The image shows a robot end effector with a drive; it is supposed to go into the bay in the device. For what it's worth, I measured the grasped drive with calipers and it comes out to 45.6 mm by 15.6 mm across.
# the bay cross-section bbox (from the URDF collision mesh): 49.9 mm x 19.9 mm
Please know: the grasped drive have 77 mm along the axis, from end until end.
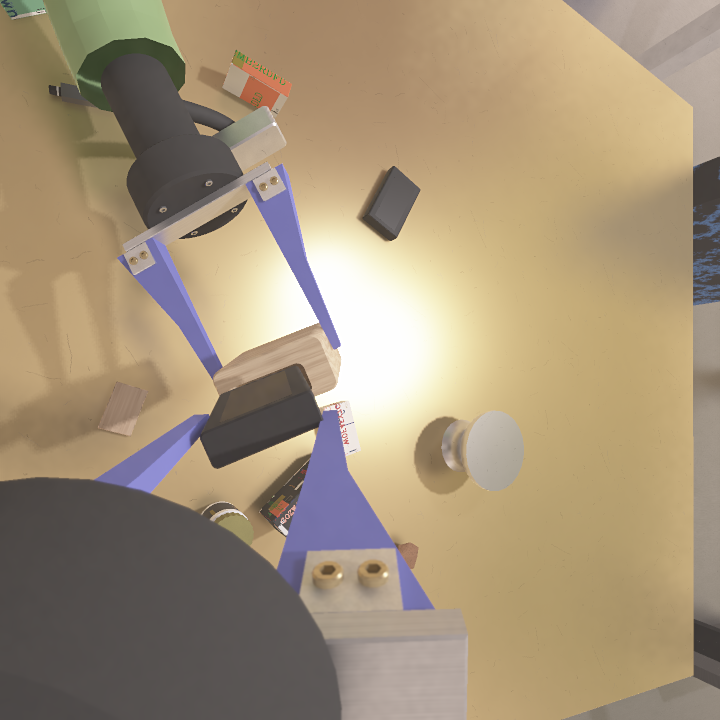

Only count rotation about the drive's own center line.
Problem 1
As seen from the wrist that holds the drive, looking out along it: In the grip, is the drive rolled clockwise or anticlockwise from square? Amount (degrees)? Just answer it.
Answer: 18 degrees anticlockwise

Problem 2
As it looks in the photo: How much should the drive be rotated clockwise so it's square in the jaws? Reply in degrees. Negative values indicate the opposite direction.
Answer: +18

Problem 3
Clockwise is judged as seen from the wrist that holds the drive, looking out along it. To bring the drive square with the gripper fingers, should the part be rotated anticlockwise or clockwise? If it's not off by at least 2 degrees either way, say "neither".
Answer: clockwise

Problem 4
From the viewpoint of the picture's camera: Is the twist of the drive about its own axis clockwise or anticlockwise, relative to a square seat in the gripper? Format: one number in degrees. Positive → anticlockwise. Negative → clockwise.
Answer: +18
